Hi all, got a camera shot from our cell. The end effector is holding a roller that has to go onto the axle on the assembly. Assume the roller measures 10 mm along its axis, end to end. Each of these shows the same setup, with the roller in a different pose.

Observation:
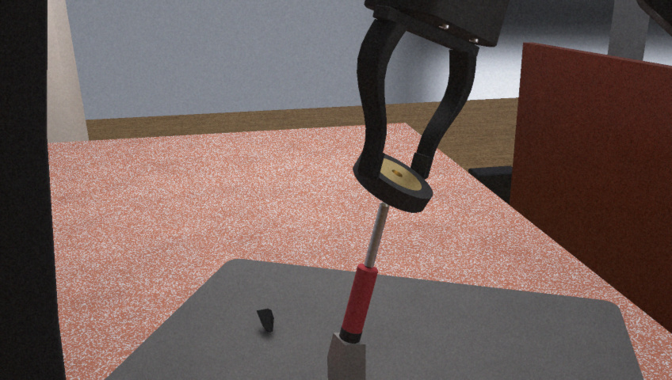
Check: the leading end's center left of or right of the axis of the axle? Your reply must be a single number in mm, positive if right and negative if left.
-1
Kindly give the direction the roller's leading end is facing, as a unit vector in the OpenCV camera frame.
[-0.47, 0.80, 0.38]
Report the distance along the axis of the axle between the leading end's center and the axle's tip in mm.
9 mm

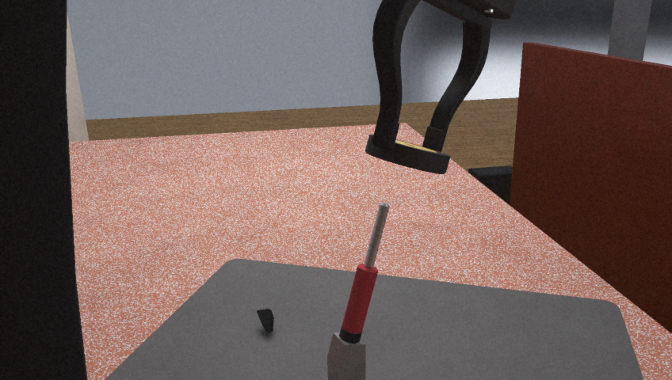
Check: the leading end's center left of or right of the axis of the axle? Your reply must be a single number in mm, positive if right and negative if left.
5
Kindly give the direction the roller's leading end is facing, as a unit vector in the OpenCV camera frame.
[-0.25, 0.95, 0.16]
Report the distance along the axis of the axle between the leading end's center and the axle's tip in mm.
25 mm

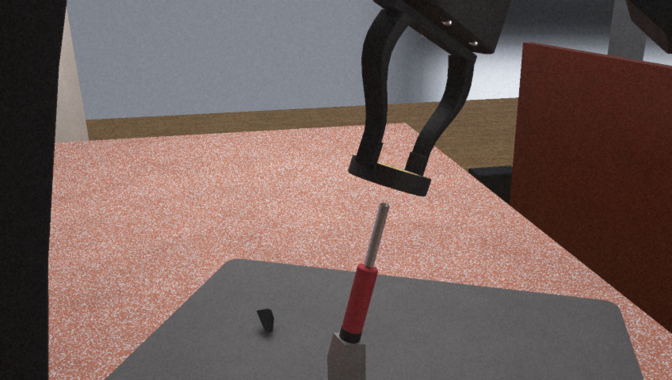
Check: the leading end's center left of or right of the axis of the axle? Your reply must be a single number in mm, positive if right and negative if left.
-2
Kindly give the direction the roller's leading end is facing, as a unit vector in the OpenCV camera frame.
[-0.30, 0.95, 0.09]
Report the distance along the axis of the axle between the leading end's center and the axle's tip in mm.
11 mm

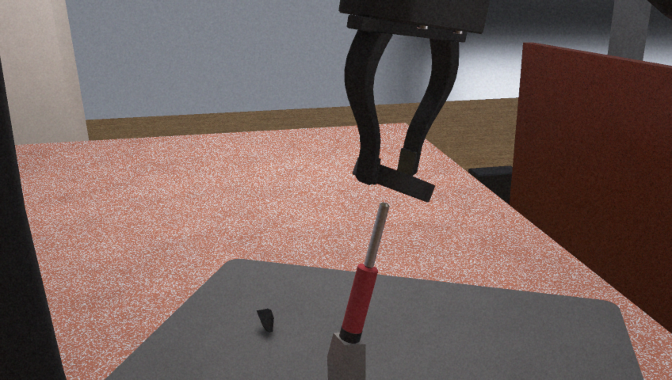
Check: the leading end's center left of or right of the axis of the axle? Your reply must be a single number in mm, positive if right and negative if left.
1
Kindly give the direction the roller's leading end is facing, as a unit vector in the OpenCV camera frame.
[-0.35, 0.94, 0.04]
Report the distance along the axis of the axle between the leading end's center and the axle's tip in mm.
9 mm

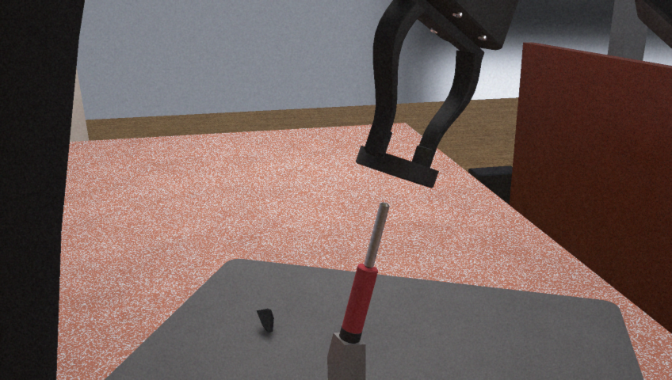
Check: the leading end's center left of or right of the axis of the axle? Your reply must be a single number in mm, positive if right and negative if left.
1
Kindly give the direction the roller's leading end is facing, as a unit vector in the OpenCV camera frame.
[-0.31, 0.95, 0.07]
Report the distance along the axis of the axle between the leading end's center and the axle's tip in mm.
16 mm

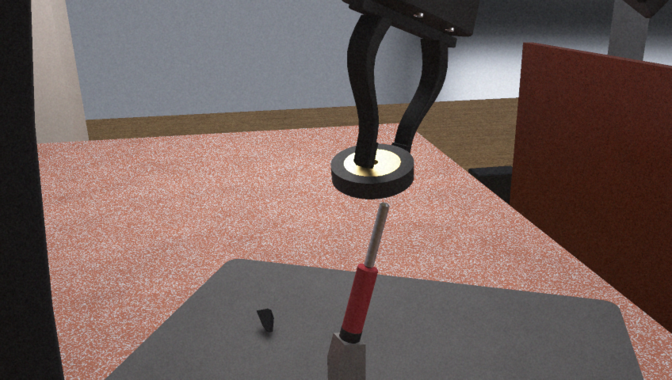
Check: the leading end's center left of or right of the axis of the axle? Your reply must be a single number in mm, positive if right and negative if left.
-10
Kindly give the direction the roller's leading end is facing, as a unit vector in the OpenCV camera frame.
[0.07, 0.85, 0.52]
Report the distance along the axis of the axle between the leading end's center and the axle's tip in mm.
12 mm
